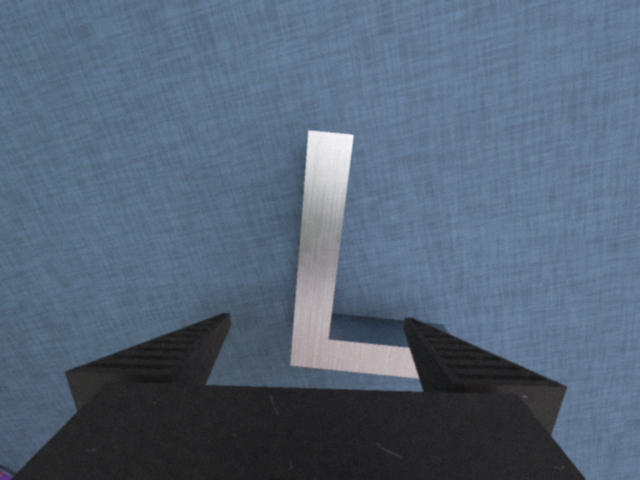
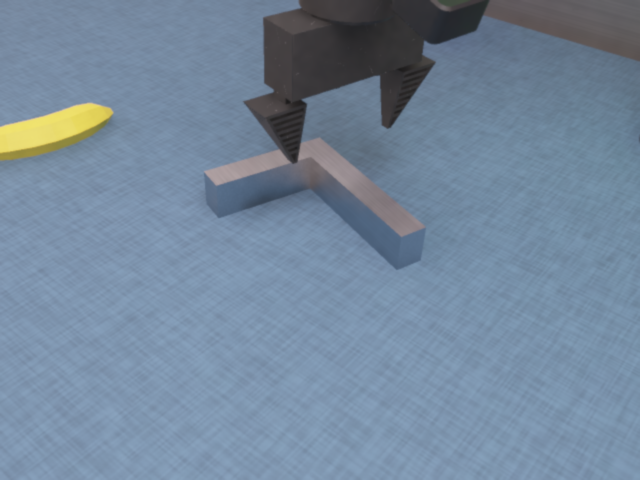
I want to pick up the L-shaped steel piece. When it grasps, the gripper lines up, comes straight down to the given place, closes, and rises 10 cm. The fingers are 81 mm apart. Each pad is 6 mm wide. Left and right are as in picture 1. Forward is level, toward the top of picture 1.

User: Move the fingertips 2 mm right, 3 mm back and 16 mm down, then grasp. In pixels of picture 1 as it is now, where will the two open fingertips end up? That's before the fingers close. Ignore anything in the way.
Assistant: (245, 306) and (399, 310)

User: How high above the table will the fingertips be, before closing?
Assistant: 35 mm

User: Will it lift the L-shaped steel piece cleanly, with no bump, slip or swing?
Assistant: No
